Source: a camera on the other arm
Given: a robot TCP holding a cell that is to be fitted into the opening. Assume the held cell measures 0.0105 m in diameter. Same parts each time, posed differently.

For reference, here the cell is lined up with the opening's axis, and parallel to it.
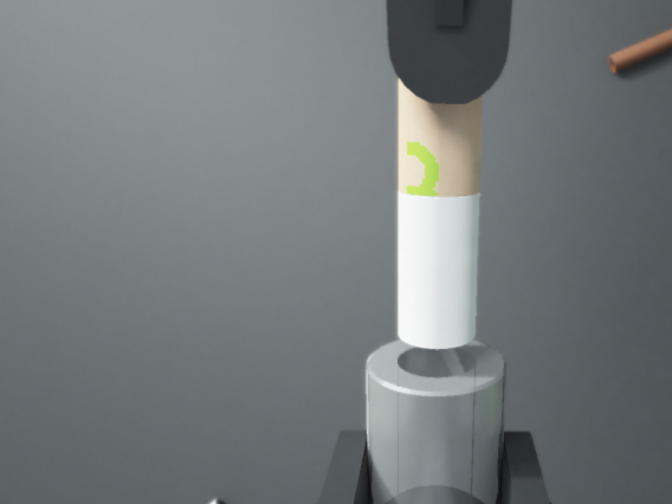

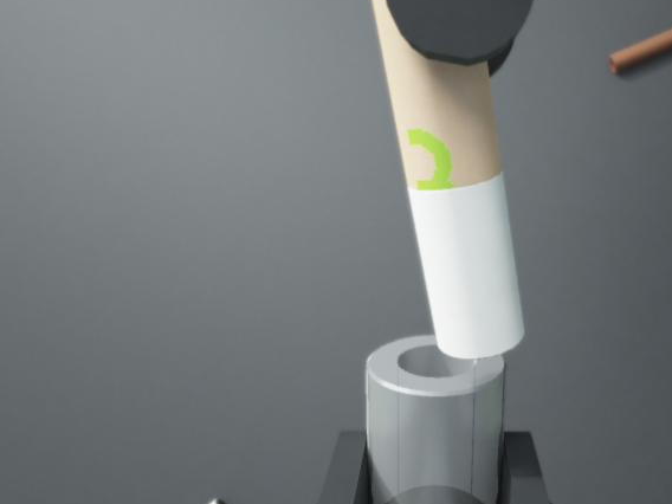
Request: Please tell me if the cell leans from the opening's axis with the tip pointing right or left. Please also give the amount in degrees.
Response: right, 10.2°
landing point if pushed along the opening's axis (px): (479, 391)

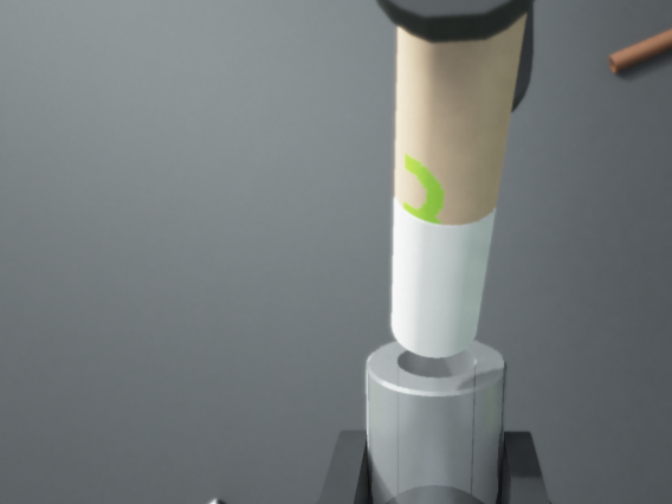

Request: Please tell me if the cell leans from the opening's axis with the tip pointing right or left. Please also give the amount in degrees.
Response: left, 3.0°
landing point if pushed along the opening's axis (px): (433, 382)

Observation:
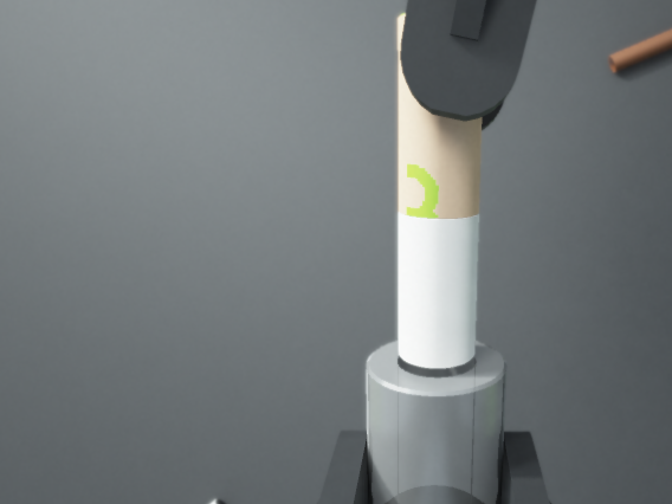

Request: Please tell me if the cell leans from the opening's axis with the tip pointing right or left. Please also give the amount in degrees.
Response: 0.0°
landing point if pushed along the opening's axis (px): (436, 360)

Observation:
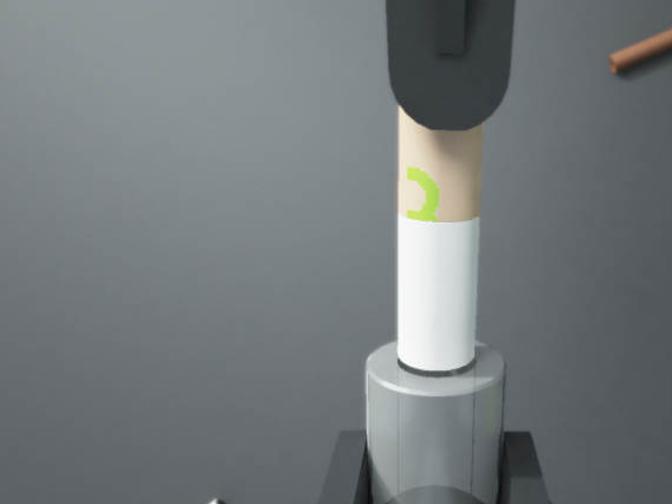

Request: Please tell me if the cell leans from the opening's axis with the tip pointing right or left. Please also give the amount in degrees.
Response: left, 0.4°
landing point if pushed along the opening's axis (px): (436, 360)

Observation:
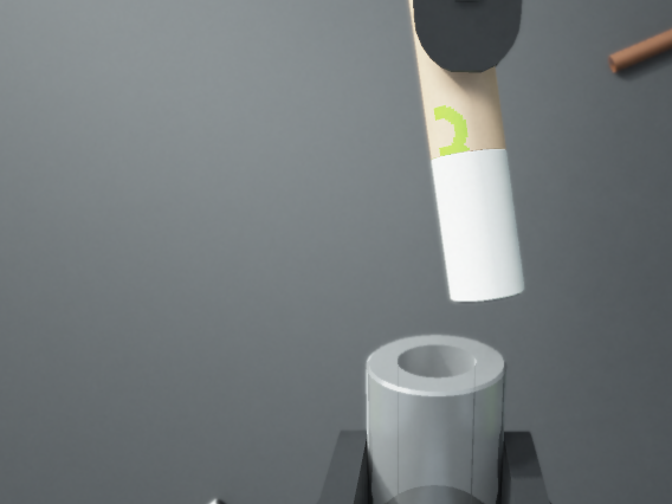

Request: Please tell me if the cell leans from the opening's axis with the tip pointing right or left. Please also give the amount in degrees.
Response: right, 9.3°
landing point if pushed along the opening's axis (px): (486, 350)

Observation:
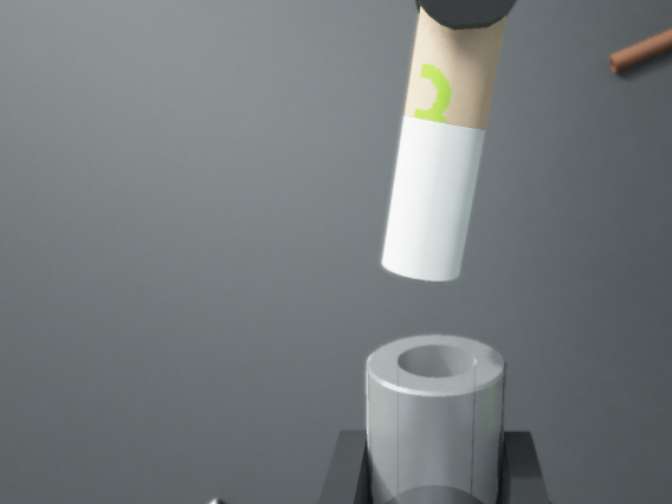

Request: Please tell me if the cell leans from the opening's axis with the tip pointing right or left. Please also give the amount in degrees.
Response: left, 8.6°
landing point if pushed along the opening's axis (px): (420, 356)

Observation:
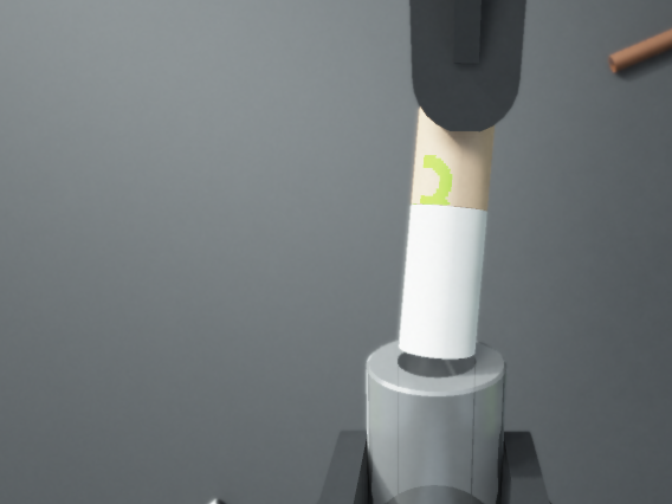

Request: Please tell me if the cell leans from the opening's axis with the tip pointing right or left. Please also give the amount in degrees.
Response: left, 4.1°
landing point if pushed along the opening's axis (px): (436, 359)
